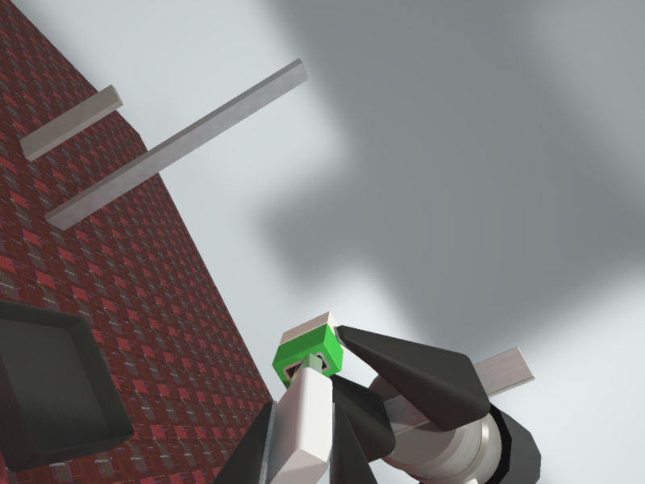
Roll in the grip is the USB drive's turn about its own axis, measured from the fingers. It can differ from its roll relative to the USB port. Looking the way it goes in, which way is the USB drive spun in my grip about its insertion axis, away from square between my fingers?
Clockwise
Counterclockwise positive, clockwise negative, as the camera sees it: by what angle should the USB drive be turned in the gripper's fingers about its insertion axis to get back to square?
31°
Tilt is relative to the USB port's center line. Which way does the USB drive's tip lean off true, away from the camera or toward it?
Toward
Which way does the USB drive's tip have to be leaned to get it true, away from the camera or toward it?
Away
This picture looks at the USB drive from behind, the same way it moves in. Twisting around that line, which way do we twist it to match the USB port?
Clockwise.
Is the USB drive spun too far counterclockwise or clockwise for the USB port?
Counterclockwise
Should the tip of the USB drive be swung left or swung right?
It should be swung right.
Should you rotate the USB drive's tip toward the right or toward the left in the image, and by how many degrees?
Toward the right, 5°
